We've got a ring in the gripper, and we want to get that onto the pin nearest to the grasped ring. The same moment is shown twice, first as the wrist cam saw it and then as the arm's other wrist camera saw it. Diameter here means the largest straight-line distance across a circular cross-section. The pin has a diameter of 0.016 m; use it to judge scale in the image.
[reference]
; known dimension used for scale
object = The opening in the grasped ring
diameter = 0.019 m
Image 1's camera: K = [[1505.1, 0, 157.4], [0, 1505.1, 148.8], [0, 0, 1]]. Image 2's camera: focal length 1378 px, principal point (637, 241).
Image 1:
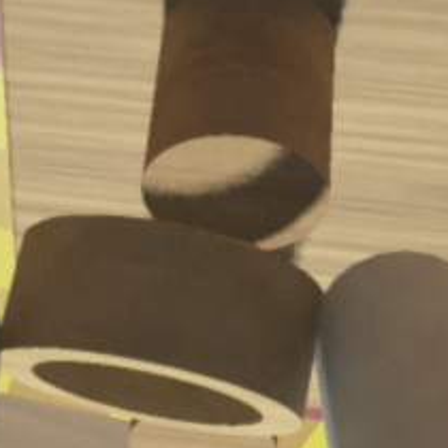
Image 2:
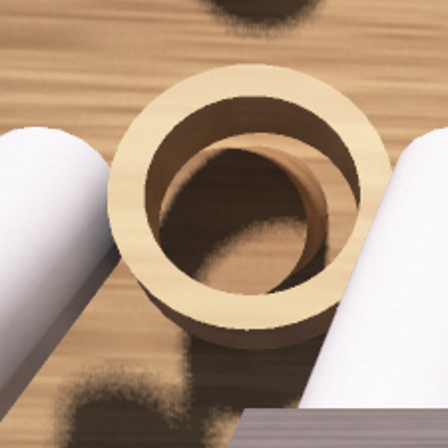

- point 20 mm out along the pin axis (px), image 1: (216, 403)
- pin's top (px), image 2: (228, 225)
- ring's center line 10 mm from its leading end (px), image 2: (254, 195)
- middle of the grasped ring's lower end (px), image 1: (173, 267)
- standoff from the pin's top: 0.0074 m
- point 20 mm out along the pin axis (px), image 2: (184, 240)
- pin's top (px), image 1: (234, 196)
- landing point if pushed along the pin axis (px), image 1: (181, 196)
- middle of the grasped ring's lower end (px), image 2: (260, 224)
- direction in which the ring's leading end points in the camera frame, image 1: [0.20, -0.92, 0.33]
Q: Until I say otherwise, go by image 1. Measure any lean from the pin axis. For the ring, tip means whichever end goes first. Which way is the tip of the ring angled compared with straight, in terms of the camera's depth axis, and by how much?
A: Toward the camera, 19.2°
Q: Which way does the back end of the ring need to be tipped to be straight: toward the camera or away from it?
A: The back end needs to be tipped toward the camera.
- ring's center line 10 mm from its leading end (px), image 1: (148, 385)
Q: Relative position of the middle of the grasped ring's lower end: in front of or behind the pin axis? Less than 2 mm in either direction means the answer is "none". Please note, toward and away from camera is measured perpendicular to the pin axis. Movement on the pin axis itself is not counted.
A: none
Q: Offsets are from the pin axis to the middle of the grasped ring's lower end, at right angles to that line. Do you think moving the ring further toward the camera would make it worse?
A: No
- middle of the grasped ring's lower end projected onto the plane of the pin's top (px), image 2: (272, 219)
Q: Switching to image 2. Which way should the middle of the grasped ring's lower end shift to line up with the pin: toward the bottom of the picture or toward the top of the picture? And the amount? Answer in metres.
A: down, 0.0006 m
